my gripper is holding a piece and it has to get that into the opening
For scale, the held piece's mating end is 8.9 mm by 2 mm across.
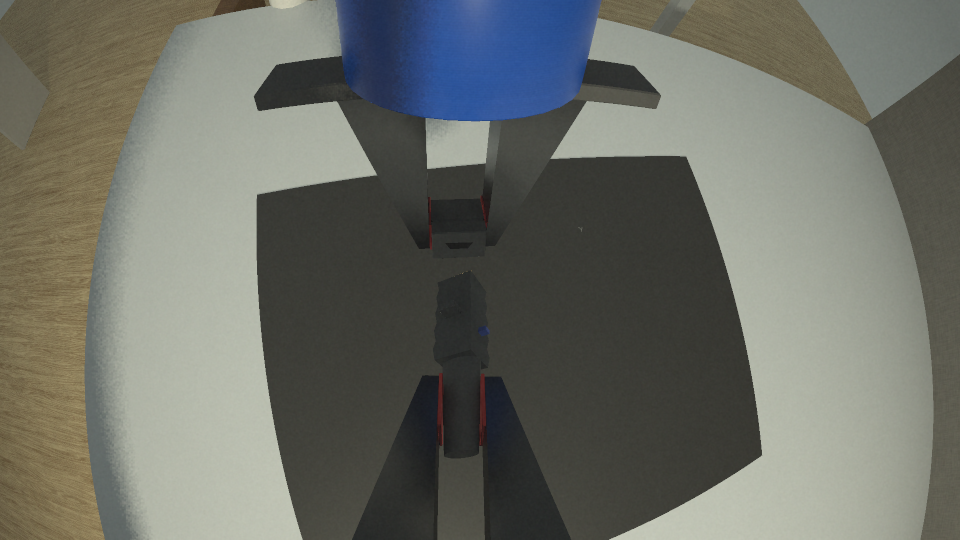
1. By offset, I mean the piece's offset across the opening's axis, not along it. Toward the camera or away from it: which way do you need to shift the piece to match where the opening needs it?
Toward
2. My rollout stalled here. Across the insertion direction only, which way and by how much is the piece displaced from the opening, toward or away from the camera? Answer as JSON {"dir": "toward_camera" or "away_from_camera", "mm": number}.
{"dir": "away_from_camera", "mm": 2}
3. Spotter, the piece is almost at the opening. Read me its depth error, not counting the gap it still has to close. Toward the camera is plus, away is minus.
-2 mm
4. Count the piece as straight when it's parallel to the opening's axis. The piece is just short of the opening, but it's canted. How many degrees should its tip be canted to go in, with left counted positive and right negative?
+5°
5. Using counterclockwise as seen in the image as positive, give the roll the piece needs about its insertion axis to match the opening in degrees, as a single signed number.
-29
